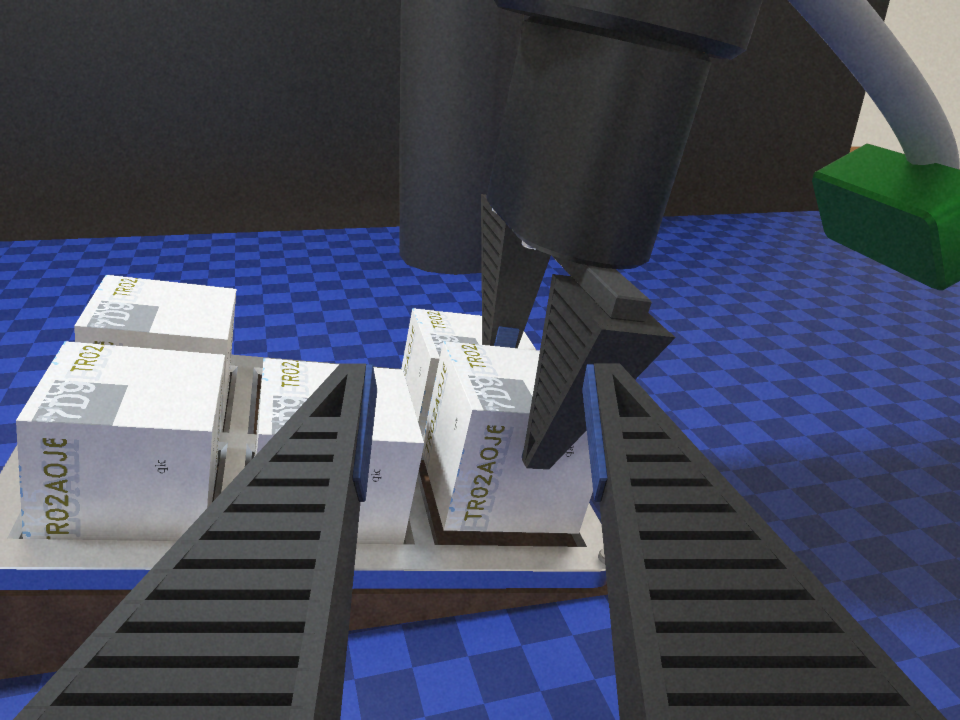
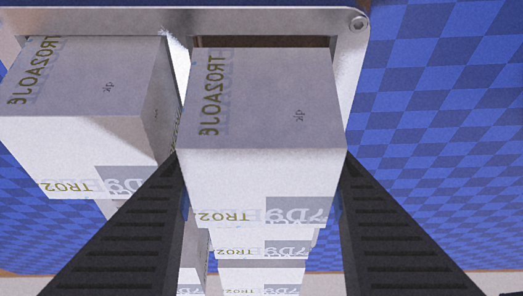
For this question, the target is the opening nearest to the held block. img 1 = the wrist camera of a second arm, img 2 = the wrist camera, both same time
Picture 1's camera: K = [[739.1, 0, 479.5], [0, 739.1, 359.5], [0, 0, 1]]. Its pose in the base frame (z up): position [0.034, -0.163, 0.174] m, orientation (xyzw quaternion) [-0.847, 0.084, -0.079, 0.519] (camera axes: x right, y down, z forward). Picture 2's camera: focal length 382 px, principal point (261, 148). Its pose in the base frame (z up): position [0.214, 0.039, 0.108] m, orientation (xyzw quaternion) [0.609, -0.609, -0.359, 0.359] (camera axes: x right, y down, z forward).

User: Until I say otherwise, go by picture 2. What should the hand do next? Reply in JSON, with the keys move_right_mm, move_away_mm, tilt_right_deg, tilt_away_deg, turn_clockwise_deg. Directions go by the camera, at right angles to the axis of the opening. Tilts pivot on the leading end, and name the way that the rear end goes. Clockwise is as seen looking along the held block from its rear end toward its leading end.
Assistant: {"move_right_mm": 0.1, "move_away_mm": 0.0, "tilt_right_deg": 0, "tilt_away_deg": 0, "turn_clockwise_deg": 0}

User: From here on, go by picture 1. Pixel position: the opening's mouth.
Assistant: (493, 496)

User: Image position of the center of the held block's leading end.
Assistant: (495, 489)

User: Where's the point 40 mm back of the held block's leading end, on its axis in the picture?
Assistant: (522, 389)

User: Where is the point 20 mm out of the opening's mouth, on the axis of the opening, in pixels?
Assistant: (506, 448)

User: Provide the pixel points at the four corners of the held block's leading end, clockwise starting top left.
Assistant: (420, 449), (538, 455), (578, 533), (443, 530)

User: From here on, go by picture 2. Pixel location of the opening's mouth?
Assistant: (261, 91)

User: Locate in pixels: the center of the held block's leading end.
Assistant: (261, 96)

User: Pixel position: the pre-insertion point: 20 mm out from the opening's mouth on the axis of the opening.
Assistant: (261, 129)

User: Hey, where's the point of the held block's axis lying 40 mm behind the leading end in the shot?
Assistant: (261, 183)

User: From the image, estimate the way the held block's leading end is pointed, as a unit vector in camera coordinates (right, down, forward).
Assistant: [0.00, -0.78, 0.62]

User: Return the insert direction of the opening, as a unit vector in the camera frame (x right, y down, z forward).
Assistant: [0.00, -0.78, 0.62]

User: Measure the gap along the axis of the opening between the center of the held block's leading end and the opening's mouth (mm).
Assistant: 3.1 mm

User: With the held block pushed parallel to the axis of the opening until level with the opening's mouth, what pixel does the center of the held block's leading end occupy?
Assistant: (261, 91)

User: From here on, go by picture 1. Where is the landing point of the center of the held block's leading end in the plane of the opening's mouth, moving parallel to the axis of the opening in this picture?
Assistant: (493, 496)
